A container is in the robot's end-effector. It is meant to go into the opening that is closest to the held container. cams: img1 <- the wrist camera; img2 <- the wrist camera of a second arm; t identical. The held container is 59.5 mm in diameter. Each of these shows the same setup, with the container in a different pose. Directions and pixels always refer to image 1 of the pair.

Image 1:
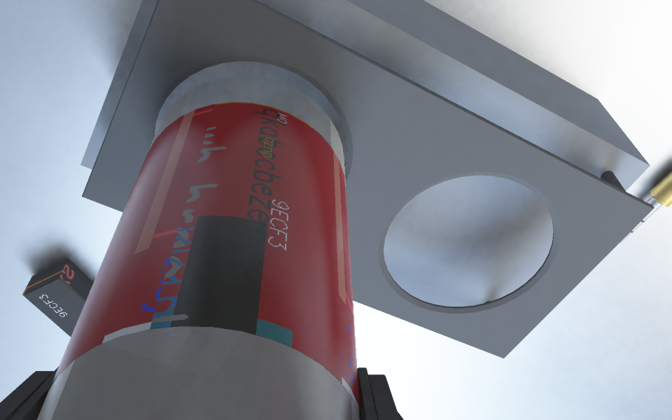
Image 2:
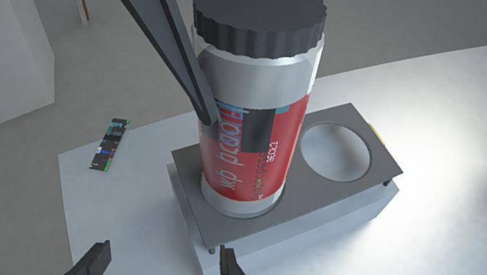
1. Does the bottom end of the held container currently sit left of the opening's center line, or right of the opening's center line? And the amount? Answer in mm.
0.2 mm right

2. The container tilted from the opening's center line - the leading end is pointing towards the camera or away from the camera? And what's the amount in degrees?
0°

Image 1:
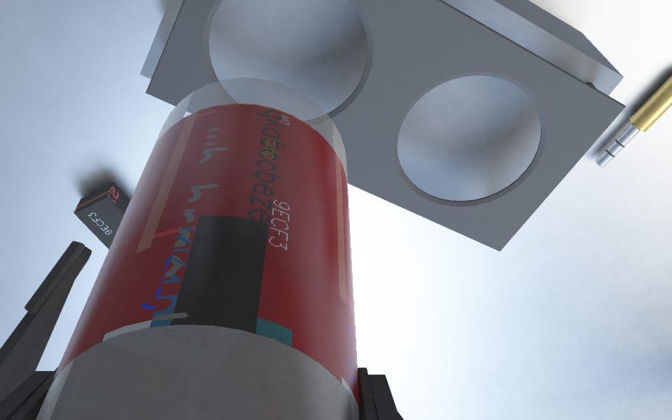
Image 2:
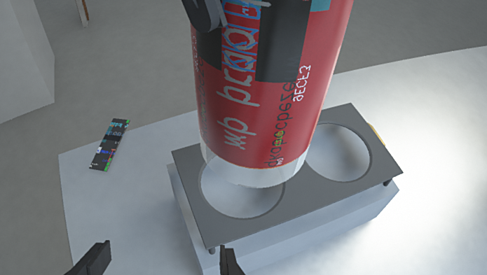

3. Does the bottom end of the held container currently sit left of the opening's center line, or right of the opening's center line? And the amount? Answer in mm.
7.3 mm left

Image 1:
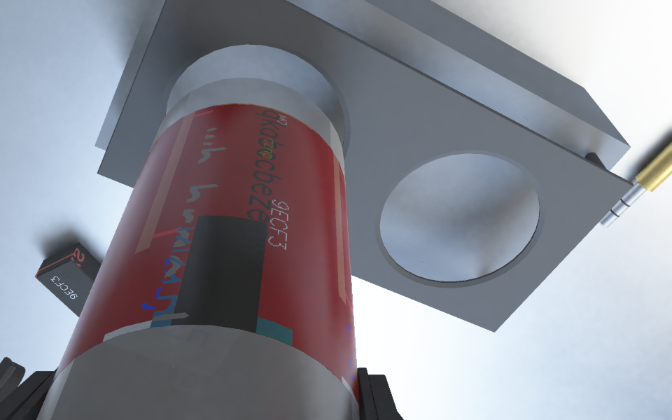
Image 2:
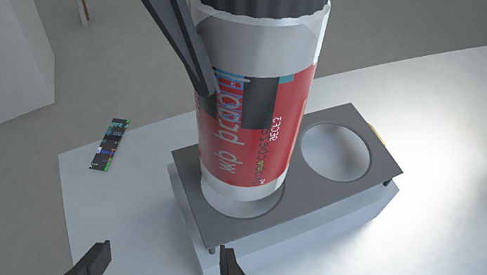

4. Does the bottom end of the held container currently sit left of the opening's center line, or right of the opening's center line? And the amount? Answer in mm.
0.0 mm

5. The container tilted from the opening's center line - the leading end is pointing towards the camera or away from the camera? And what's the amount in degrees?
0°
